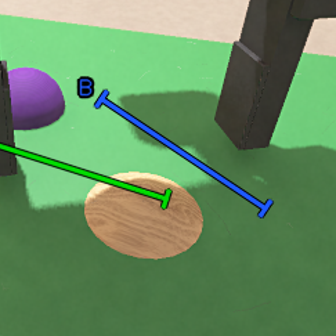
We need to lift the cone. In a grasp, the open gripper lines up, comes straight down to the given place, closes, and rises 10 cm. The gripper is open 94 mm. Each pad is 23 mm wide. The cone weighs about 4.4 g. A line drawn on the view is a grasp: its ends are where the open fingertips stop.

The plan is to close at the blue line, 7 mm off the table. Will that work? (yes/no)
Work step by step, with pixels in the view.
Open fingertips: (101, 99) and (265, 208)
Way in: clear.
Between the pads: nothing. They close 6 mm short of it.
Answer: no
